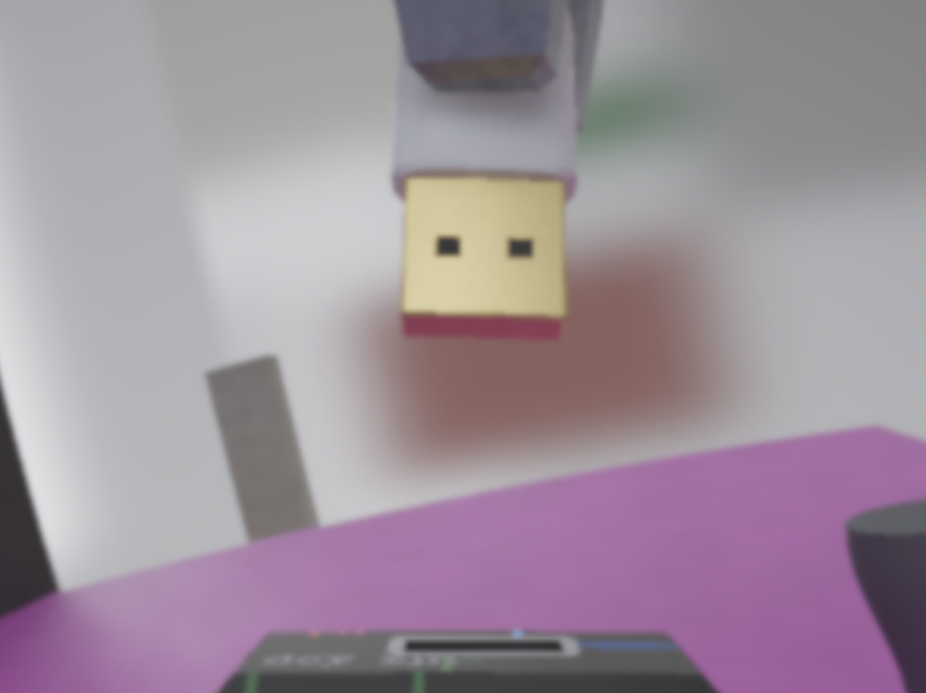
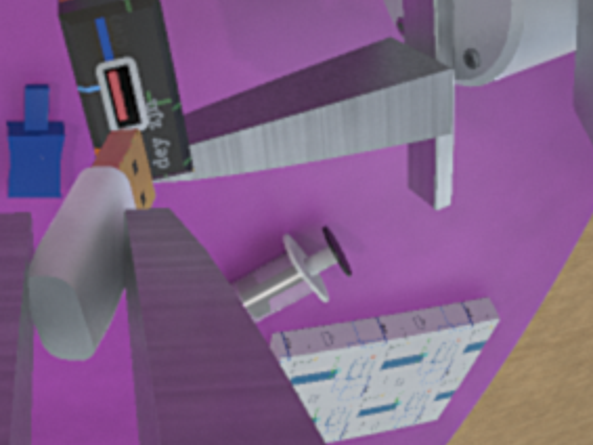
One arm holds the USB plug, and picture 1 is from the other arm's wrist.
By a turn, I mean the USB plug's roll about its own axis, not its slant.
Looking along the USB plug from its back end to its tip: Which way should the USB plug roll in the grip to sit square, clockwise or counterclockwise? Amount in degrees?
14.0 degrees clockwise
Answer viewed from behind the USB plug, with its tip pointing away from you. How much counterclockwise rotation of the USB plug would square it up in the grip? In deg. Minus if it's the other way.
-14.0
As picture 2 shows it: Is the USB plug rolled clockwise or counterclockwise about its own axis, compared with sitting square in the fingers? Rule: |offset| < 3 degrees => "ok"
Counterclockwise
